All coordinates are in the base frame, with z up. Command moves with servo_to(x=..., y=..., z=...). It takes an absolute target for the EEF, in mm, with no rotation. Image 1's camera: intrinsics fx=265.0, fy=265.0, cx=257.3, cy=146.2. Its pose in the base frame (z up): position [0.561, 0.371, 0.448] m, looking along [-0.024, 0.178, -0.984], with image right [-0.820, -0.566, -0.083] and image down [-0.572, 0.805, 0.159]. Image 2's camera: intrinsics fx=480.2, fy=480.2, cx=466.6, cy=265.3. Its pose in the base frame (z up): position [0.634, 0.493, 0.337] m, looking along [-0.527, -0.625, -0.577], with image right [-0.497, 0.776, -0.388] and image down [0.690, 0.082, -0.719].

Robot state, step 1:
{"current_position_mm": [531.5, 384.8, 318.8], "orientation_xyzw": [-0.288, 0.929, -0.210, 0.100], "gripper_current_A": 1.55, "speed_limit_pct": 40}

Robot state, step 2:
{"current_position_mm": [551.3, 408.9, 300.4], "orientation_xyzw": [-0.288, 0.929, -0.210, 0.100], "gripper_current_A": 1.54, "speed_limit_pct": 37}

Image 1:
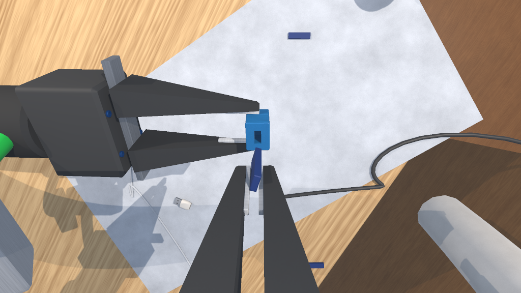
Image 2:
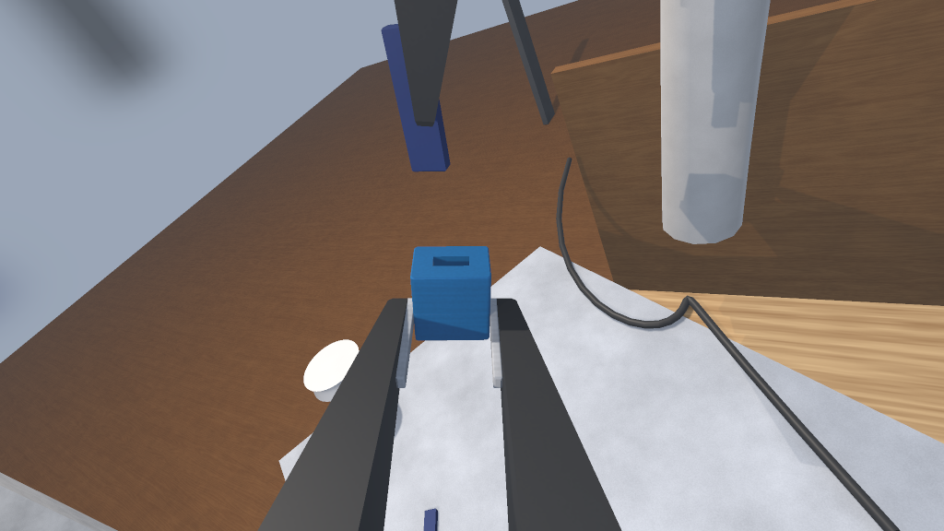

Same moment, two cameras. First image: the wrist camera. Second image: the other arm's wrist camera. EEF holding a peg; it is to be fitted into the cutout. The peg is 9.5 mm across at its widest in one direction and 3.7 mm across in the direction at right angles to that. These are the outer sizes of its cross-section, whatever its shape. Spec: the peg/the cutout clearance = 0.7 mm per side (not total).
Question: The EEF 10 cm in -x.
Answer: servo_to(x=451.3, y=408.9, z=300.4)
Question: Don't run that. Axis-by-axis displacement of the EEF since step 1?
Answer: [19.8, 24.1, -18.4]
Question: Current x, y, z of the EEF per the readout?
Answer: [551.3, 408.9, 300.4]
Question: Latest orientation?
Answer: [-0.288, 0.929, -0.210, 0.100]
